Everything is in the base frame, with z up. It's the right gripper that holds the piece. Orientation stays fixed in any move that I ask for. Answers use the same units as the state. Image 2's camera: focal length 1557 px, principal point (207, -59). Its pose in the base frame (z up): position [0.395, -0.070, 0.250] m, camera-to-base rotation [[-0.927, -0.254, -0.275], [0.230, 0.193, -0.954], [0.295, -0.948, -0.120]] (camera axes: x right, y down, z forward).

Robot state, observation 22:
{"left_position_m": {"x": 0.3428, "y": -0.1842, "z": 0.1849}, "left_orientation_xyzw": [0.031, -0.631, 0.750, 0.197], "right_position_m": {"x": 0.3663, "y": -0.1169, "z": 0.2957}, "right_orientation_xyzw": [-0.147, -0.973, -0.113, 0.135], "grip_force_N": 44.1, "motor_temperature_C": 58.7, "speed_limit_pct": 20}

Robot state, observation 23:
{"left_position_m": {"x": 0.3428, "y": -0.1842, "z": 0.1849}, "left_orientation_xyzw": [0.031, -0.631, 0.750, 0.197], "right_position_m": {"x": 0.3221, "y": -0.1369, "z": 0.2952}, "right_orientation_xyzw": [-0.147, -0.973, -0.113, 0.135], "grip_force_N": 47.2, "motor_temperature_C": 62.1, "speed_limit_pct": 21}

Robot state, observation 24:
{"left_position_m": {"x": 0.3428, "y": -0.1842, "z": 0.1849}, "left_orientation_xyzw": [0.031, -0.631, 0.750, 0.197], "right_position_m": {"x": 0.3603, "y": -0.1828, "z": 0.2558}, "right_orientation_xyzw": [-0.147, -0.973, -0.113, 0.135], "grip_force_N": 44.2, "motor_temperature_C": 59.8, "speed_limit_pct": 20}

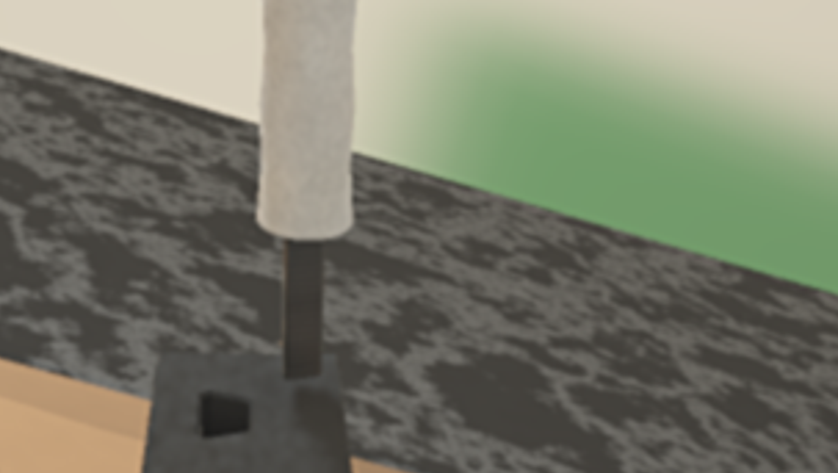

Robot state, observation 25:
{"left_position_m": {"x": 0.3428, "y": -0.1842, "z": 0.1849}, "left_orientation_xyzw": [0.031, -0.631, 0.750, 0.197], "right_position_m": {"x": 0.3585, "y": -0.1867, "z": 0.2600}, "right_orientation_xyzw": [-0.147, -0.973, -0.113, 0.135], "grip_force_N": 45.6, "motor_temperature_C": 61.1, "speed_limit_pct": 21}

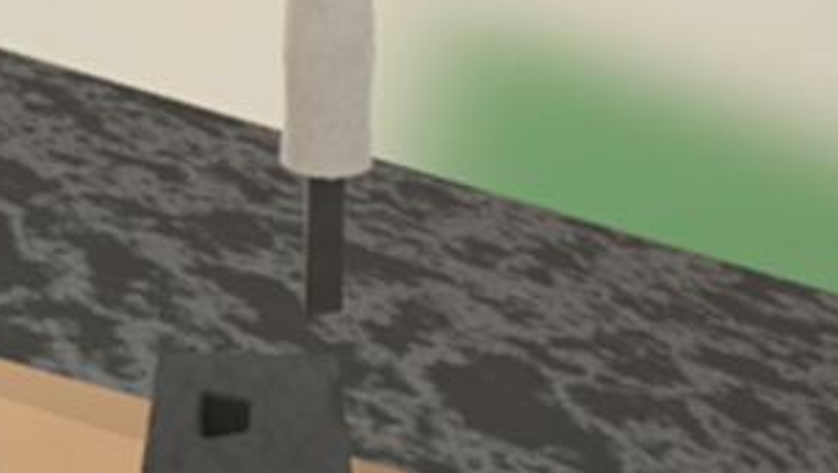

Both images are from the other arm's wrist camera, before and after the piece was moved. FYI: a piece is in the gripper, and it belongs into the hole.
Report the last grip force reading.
45.6 N
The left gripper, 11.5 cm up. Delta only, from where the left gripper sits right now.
{"x": 0.0000, "y": 0.0000, "z": 0.1150}
